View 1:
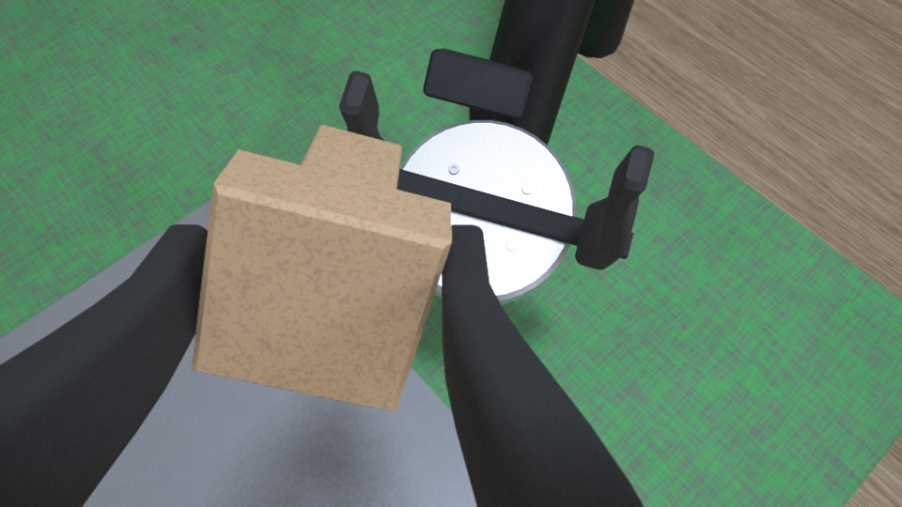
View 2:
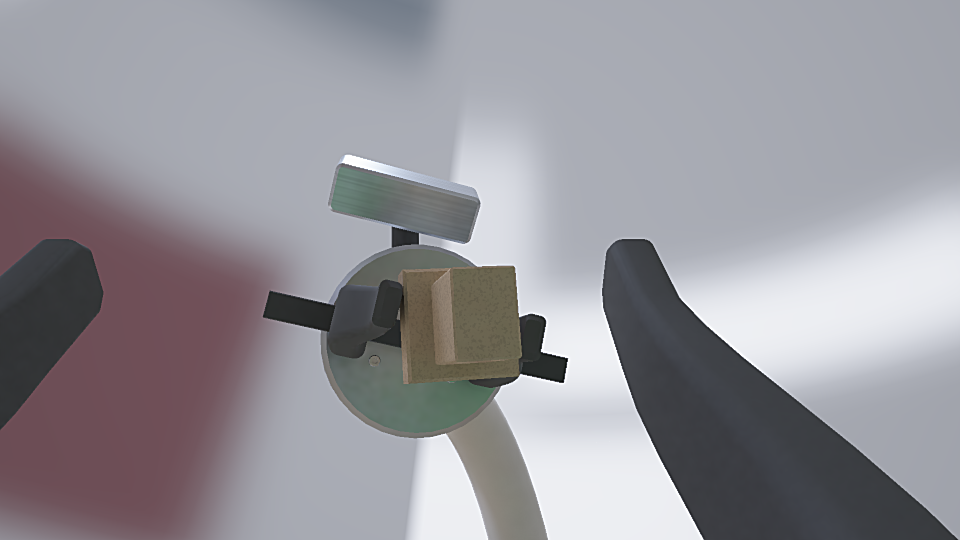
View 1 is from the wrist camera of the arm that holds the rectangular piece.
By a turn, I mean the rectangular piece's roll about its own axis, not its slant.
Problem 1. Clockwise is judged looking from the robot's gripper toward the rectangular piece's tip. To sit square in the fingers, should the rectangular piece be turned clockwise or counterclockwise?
counterclockwise

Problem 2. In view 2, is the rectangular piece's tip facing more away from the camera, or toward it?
toward
